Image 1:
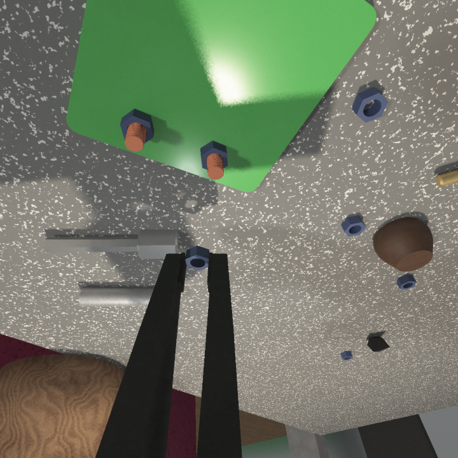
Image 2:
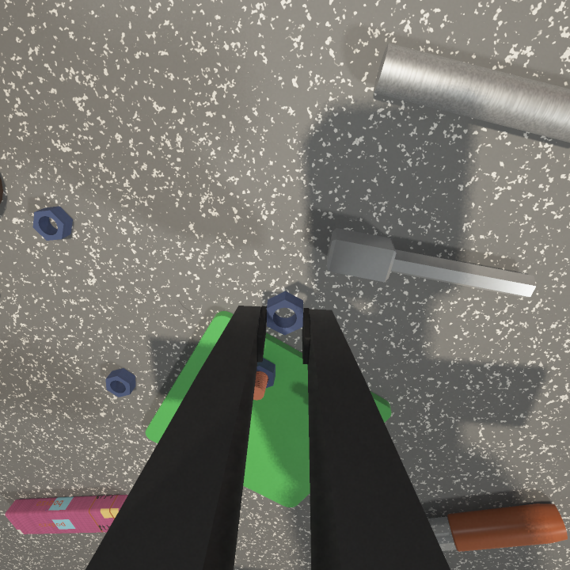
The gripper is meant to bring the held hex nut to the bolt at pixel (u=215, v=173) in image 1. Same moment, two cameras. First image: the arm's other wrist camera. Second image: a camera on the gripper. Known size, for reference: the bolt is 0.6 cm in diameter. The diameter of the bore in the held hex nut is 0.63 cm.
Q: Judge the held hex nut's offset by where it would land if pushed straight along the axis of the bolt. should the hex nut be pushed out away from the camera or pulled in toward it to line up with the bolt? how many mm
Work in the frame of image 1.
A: pulled in toward the camera, 37.5 mm
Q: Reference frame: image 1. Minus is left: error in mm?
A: -8.6 mm
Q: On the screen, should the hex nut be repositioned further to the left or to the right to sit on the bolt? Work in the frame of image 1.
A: It should be repositioned further to the right.
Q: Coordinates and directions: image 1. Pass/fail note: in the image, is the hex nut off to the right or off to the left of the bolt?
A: Off to the left
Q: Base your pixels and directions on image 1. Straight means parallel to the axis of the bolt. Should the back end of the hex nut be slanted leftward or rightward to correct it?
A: It should be slanted rightward.
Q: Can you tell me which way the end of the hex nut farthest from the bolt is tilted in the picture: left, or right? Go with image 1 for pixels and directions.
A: Left
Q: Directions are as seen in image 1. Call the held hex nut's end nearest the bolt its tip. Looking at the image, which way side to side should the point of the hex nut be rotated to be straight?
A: Left
